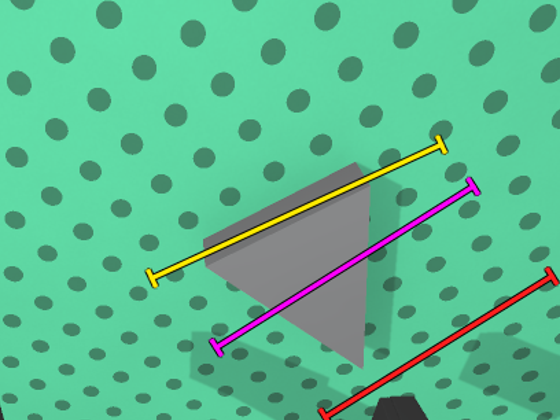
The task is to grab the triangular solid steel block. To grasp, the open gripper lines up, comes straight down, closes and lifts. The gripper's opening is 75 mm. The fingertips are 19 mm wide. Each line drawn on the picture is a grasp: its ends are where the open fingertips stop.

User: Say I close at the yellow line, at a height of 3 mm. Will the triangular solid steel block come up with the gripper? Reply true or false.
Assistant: true
